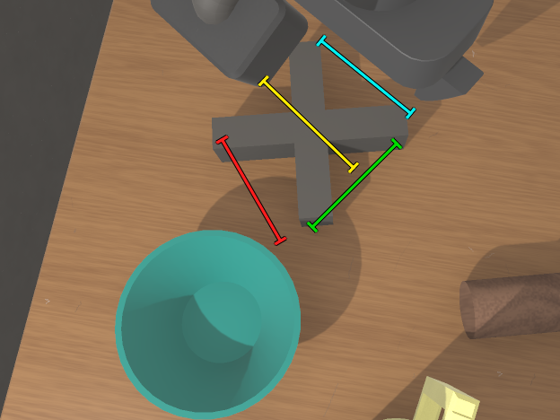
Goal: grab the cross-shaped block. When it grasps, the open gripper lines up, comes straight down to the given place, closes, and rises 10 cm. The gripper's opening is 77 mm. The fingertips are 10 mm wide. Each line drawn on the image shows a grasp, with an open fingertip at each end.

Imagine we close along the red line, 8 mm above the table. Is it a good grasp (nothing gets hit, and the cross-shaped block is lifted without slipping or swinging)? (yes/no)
no
